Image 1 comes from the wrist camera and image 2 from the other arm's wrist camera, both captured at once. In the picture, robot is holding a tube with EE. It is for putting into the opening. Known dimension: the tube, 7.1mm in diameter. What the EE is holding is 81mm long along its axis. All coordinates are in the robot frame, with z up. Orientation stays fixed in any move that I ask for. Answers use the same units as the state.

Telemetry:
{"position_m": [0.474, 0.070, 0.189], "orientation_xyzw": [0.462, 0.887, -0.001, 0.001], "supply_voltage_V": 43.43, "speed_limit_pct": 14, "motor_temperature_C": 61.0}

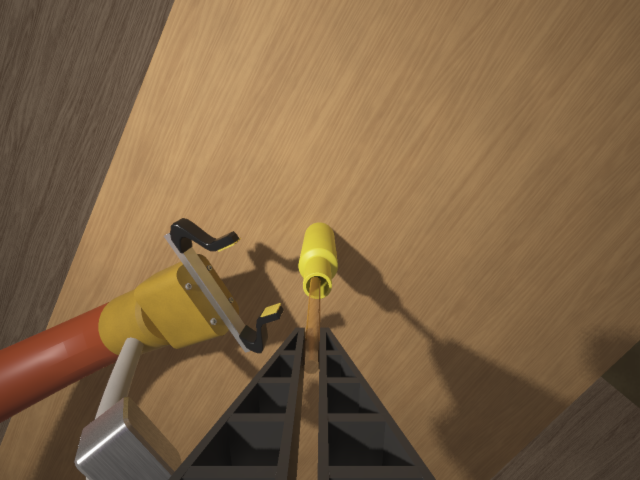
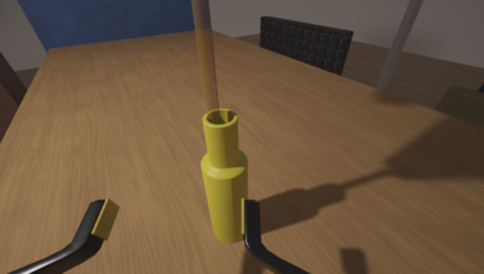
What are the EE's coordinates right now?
[0.474, 0.070, 0.189]
